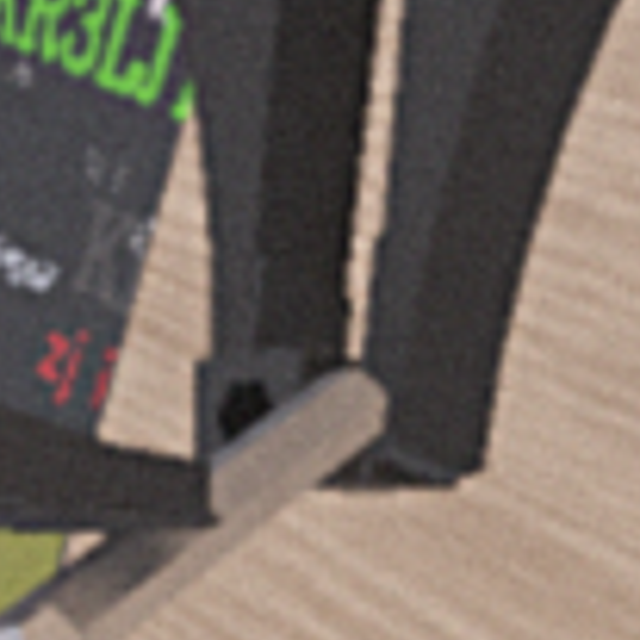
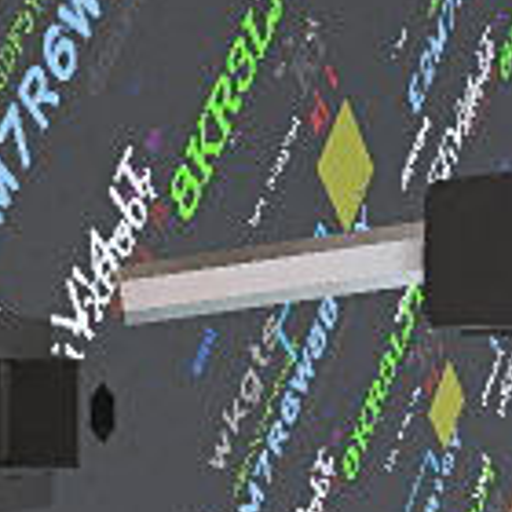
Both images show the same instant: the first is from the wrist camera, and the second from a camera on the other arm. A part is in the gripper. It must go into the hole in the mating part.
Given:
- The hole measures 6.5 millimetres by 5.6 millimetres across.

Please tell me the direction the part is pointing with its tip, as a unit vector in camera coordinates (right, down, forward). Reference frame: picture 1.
[0.51, -0.39, 0.76]
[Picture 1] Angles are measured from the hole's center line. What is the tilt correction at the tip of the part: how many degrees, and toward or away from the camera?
12° toward the camera
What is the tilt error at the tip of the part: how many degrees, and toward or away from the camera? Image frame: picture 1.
12° away from the camera
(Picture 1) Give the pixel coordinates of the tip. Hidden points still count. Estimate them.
[354, 402]
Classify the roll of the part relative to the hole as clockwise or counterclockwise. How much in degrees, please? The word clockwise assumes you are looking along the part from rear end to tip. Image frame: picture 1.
9° counterclockwise
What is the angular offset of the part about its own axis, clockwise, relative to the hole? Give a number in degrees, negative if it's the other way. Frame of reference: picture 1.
-9
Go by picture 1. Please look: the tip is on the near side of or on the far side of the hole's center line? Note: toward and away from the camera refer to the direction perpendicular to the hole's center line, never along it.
near side
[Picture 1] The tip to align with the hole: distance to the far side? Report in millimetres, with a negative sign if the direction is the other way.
12
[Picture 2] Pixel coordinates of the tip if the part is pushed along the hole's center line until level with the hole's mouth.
[102, 297]
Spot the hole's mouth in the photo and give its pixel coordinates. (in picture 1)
[246, 415]
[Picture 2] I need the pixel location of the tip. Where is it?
[118, 296]
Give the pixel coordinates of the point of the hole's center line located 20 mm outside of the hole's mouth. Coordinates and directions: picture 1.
[77, 395]
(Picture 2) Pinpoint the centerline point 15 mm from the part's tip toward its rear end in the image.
[268, 274]
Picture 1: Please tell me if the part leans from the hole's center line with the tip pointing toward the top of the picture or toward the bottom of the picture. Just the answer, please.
up
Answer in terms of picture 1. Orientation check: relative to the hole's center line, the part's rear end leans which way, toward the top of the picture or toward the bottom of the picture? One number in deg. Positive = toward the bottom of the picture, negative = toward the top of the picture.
22
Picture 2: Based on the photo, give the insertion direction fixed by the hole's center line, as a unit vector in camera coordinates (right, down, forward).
[-0.83, 0.00, 0.56]
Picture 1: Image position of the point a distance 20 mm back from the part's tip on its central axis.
[232, 495]
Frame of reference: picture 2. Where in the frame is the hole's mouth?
[102, 413]
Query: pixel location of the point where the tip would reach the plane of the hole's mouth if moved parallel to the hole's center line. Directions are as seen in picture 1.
[368, 403]
